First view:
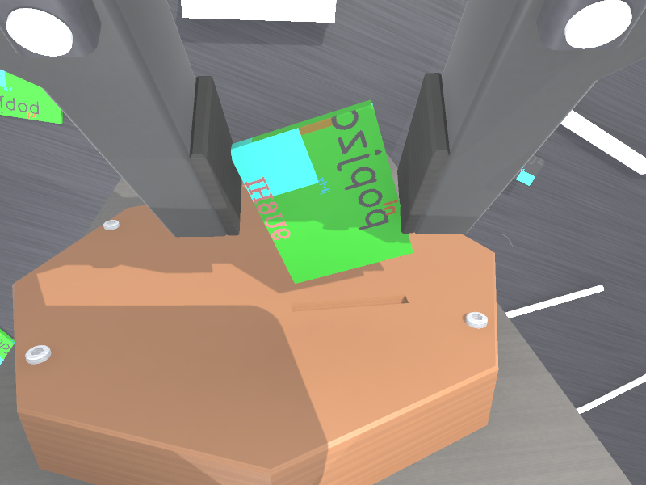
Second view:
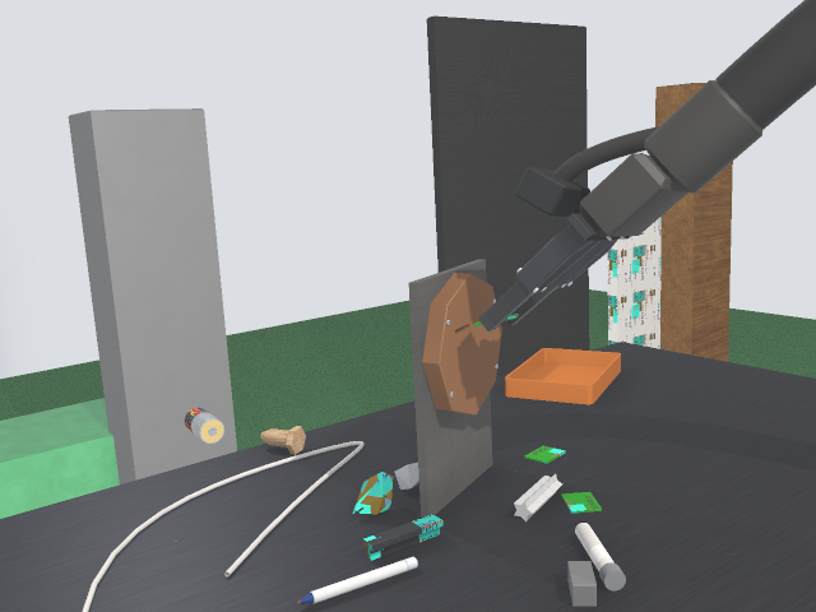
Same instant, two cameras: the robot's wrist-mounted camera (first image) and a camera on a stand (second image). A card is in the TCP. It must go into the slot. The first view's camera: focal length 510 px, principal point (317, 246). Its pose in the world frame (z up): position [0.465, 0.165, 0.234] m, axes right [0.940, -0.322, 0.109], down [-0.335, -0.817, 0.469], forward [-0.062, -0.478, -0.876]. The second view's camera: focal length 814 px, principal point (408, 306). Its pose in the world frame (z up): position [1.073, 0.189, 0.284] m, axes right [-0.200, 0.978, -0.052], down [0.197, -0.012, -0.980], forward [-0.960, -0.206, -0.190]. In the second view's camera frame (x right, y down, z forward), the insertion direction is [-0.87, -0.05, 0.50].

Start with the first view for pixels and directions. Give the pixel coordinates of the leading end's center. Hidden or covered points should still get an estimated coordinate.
(352, 265)

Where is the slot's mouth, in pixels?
(349, 302)

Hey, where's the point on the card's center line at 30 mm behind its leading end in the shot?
(302, 136)

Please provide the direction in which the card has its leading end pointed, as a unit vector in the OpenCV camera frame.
[0.31, 0.71, 0.63]

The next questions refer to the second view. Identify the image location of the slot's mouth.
(462, 328)

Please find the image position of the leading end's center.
(476, 323)

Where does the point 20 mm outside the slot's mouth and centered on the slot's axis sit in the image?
(486, 330)

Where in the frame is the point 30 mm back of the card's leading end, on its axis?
(514, 316)

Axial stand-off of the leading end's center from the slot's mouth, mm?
12 mm

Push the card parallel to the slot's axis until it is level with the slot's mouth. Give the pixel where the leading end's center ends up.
(462, 323)

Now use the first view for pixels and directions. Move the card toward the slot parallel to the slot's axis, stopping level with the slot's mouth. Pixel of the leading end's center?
(351, 314)

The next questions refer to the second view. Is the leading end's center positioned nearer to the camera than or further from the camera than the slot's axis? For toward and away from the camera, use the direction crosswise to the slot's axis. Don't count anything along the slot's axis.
nearer

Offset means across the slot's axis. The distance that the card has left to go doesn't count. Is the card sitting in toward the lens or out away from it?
in

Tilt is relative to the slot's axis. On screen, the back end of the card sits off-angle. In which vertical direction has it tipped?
Up

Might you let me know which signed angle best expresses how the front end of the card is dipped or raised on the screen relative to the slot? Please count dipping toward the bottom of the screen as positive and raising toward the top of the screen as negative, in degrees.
+15°

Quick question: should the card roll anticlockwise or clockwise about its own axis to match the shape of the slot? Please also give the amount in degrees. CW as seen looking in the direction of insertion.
anticlockwise, 6°

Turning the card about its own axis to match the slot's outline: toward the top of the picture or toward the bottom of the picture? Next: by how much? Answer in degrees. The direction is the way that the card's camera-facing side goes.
down, 6°

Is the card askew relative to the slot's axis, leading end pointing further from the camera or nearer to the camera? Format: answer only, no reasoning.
nearer

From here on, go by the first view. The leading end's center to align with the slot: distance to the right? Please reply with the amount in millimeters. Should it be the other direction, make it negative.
0

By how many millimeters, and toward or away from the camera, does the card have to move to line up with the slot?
4 mm away from the camera.

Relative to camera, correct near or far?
Far
